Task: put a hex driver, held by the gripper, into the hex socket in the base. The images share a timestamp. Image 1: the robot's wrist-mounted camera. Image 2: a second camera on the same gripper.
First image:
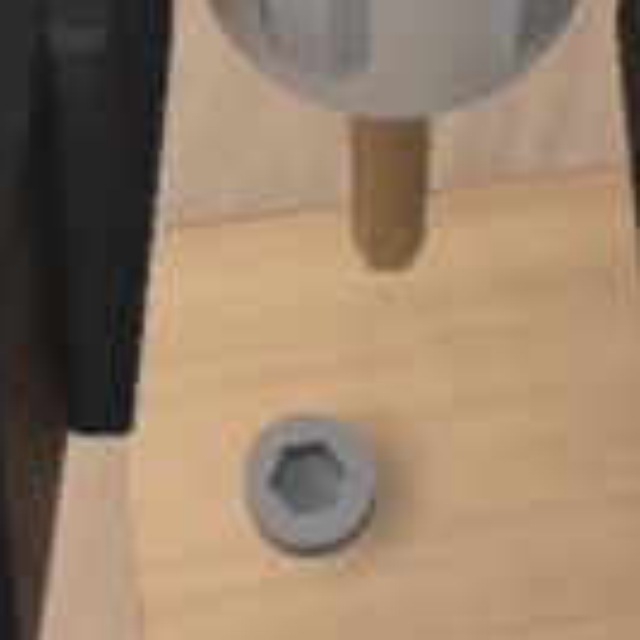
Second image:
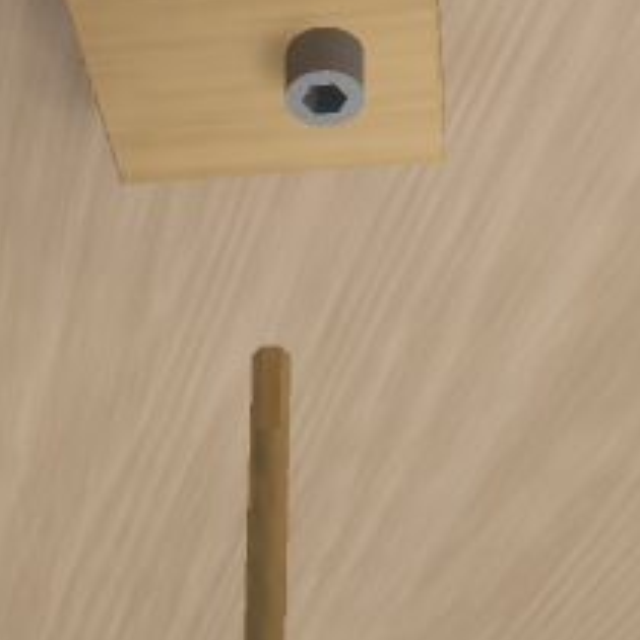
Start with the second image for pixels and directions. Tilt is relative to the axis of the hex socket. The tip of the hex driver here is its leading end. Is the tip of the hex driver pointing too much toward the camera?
Yes
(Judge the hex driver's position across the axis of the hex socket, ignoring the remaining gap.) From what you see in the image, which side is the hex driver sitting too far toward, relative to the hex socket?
The left
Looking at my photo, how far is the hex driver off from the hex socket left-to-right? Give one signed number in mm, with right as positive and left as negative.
-5.4 mm
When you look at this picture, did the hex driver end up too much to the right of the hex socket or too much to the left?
left
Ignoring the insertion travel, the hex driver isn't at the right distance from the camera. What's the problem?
It's too far from the camera.
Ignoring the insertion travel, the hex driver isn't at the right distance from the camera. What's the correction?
Bring it closer to the camera.
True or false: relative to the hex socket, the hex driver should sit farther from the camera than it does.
False
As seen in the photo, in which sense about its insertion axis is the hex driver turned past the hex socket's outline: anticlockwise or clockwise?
clockwise
